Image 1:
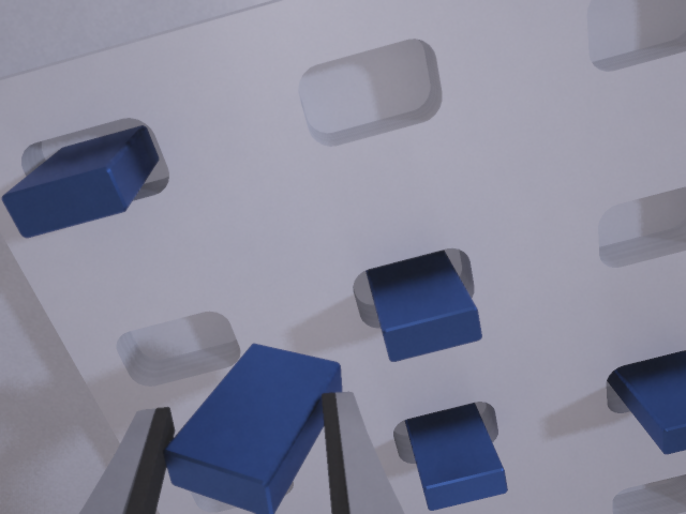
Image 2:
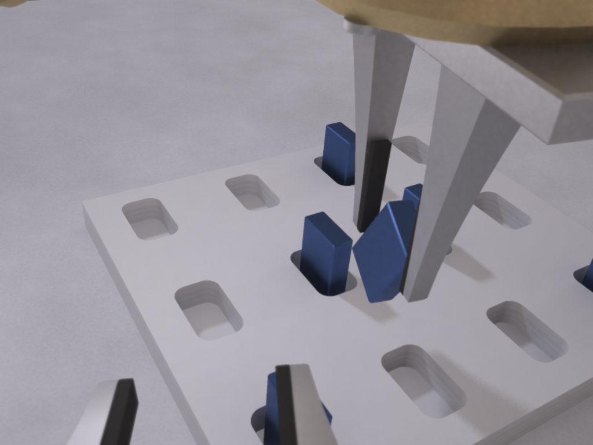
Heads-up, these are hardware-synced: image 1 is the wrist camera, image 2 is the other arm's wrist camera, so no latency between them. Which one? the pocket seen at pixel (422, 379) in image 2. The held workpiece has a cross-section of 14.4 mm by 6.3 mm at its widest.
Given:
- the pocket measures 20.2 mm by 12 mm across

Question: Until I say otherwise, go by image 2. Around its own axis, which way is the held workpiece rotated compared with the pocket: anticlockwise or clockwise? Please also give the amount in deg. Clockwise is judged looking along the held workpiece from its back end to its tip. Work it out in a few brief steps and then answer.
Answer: Across its tip, its midline runs from (362, 245) to (381, 302)
Matched to the pocket, that would run from (357, 246) to (386, 300)
So it's rolled about 11° clockwise
So: 11 deg clockwise

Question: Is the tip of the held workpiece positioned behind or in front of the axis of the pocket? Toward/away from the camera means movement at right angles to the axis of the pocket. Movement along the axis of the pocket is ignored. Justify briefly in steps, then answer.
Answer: Image 2: tip at (371, 273), pocket at (422, 379)
Image 1: tip at (297, 367), pocket at (179, 349)
Let g be the gap along the axis, d the offset away from image 2's camera, and s the offset to the right in image 2
s ≈ -16.6 mm
In image 2 it looks 19.2 mm out along the axis: 0.67 g + 0.74 d + 0.06 s = 19.2
In image 1 it looks 17.0 mm across the axis (right is positive): 0.97 d - 0.24 s = 17.0
Solving: g = 15.3 mm, d = 13.4 mm
So: Behind

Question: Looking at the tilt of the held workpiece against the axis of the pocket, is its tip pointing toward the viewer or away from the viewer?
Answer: Away
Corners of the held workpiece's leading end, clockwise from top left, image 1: (251, 341), (341, 361), (343, 394), (256, 373)
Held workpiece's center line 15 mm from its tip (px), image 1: (245, 441)
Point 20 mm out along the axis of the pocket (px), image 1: (156, 431)
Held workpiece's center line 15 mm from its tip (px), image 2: (397, 245)
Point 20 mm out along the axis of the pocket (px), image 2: (441, 315)
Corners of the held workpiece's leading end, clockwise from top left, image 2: (350, 247), (374, 243), (393, 300), (368, 304)
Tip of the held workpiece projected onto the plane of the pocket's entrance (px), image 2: (362, 320)
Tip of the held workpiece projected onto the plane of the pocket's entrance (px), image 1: (295, 312)
